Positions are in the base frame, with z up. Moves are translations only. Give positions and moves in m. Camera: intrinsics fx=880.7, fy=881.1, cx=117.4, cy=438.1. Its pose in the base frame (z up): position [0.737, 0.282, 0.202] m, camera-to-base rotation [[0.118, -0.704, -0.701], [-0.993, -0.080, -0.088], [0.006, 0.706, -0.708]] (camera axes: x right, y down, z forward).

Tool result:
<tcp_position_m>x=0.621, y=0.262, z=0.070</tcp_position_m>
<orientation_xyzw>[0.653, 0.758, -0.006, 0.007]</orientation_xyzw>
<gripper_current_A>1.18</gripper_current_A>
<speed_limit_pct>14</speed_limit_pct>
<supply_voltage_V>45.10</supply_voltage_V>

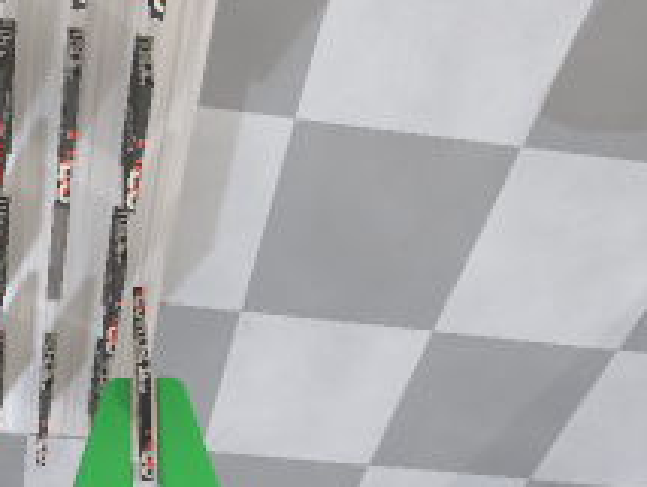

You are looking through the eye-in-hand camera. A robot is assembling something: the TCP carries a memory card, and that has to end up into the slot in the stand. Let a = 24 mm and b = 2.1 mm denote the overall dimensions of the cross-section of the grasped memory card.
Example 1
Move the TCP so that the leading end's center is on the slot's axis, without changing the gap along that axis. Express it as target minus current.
x=0.010, y=0.019, z=0.000
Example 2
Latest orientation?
[0.653, 0.758, -0.006, 0.007]
